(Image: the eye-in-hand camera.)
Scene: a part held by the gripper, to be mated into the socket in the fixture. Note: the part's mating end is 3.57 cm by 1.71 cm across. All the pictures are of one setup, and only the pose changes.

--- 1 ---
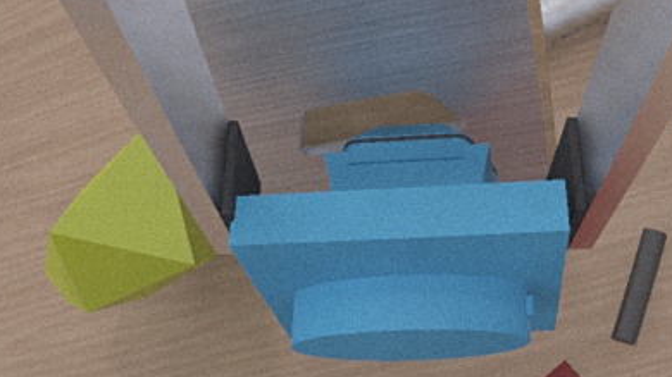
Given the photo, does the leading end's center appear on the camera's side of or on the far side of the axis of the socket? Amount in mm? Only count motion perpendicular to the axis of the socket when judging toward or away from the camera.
far side, 3 mm

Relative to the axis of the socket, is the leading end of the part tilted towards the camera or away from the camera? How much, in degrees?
away, 5 deg

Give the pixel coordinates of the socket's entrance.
[373, 122]

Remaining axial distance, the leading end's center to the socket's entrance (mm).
3 mm

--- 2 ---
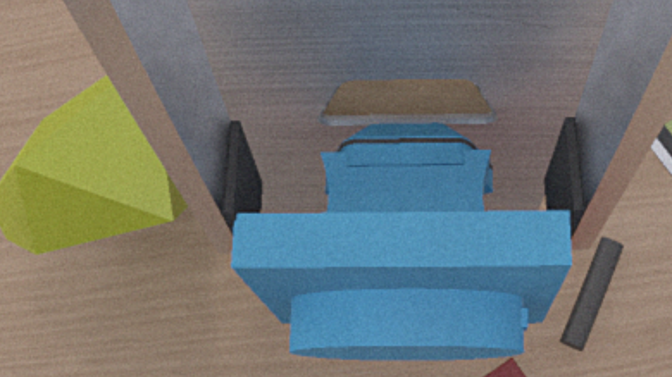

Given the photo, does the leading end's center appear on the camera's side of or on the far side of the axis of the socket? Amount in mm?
far side, 8 mm

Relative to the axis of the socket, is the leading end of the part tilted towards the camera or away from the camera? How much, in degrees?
towards, 1 deg

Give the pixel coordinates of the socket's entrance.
[407, 103]

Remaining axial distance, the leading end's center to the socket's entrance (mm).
3 mm

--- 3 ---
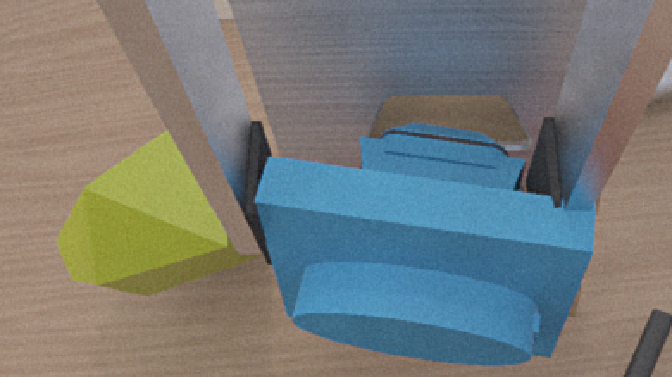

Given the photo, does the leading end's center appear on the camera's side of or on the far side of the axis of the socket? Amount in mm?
0 mm

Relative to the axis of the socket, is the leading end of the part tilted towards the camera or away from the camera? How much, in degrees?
0 deg

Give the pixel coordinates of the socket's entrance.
[446, 124]

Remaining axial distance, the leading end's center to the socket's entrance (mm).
5 mm
